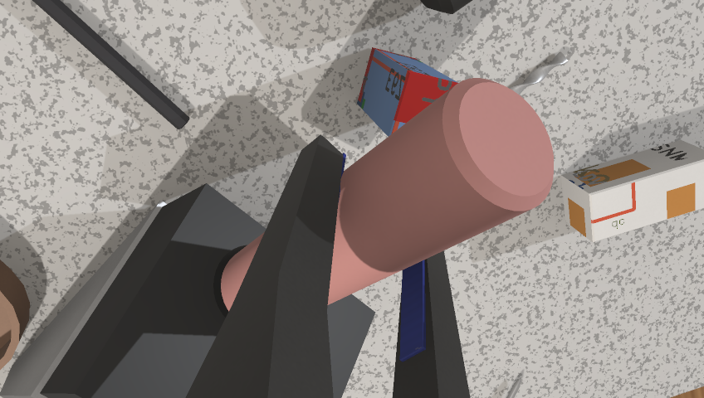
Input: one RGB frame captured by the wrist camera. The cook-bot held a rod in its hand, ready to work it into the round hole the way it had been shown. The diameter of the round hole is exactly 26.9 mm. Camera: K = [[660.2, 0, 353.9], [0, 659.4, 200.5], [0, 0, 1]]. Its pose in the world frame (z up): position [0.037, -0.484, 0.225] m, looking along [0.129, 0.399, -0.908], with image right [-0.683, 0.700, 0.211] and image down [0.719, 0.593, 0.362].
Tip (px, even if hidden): (259, 289)
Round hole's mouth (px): (252, 287)
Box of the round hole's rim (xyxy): [213, 245, 288, 330]
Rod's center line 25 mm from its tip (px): (295, 267)
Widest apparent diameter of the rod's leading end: 72 px
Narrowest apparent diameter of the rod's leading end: 65 px
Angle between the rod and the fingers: 67 degrees
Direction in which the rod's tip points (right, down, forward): [-0.51, 0.35, 0.78]
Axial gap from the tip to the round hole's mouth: 6 mm
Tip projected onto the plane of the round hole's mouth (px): (249, 292)
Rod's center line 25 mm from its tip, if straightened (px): (305, 279)
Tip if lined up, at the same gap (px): (262, 284)
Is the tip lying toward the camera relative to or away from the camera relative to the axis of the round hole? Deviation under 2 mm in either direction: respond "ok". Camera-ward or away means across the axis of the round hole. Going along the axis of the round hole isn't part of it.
ok
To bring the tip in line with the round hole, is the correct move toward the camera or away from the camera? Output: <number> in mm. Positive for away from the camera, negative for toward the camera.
+1
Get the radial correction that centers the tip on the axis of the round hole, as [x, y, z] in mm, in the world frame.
[-1.5, 0.2, -1.3]
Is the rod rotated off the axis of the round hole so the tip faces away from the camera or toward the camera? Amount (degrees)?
5 degrees away
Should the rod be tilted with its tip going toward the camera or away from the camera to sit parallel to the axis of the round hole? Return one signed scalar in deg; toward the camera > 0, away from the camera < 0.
+5
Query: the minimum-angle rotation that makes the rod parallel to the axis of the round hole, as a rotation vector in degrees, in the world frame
[-7, 3, -6]
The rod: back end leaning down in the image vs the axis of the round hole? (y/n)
No
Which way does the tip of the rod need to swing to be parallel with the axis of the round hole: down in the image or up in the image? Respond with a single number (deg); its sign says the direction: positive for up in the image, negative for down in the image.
+9
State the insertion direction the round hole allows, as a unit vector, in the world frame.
[0.68, 0.00, -0.74]
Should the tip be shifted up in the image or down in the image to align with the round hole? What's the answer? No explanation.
Up
